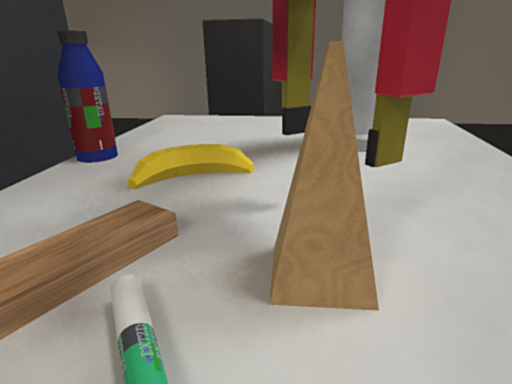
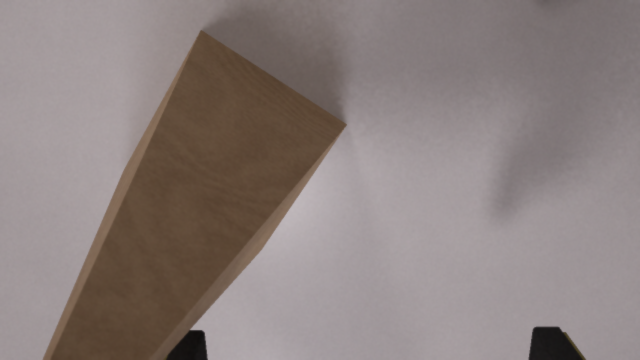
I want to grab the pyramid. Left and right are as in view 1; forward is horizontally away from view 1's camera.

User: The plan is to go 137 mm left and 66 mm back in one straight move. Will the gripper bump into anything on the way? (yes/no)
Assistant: yes
